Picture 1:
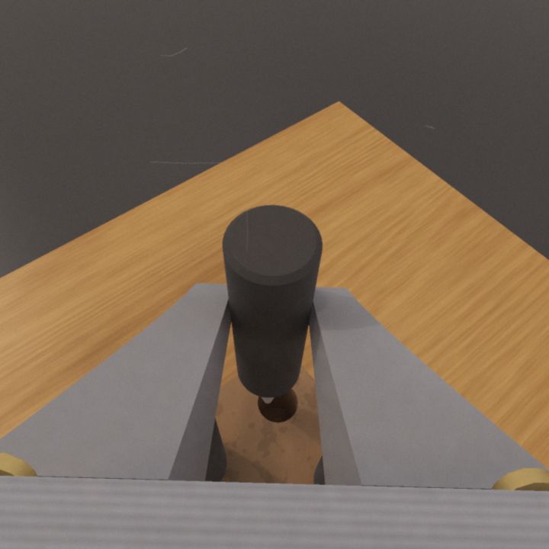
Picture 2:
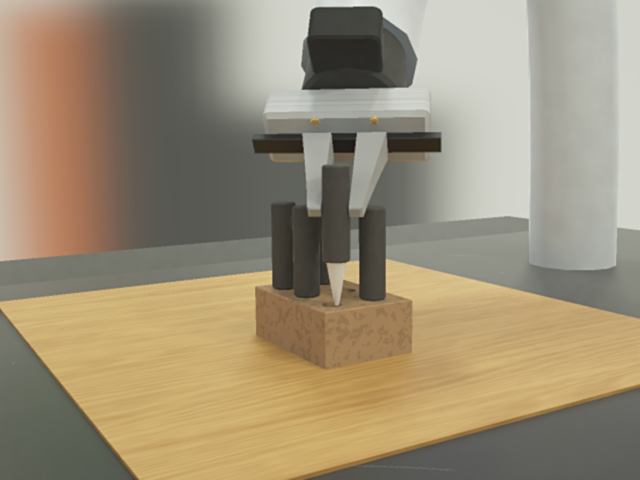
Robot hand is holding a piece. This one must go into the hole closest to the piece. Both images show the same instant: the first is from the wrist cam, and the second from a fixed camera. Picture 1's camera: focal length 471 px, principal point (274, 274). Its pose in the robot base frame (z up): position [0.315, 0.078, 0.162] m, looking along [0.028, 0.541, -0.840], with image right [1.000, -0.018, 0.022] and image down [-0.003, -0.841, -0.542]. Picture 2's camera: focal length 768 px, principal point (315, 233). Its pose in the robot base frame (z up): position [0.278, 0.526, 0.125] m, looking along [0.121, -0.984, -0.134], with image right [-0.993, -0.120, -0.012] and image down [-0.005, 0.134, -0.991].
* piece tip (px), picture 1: (267, 399)
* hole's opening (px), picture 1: (277, 402)
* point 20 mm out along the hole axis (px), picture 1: (280, 377)
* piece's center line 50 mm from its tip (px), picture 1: (270, 318)
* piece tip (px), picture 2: (336, 304)
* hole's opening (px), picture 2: (331, 304)
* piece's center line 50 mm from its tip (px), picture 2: (336, 212)
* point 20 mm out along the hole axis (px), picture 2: (331, 268)
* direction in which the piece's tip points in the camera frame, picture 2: [0.01, 0.99, 0.13]
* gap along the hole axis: 0.1 mm
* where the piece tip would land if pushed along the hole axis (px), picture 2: (336, 305)
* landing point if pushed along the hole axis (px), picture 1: (267, 399)

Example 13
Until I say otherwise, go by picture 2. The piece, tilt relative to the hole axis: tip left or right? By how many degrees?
0.0 degrees

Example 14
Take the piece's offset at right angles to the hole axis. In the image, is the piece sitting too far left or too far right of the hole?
Right

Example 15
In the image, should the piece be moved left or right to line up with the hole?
Left

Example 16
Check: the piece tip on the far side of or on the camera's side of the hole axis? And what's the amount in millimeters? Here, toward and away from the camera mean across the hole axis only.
camera's side, 1.0 mm

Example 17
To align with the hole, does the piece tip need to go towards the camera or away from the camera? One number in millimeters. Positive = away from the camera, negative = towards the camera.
1.0

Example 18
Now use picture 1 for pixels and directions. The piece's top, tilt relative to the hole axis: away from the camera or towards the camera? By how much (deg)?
0.0 degrees
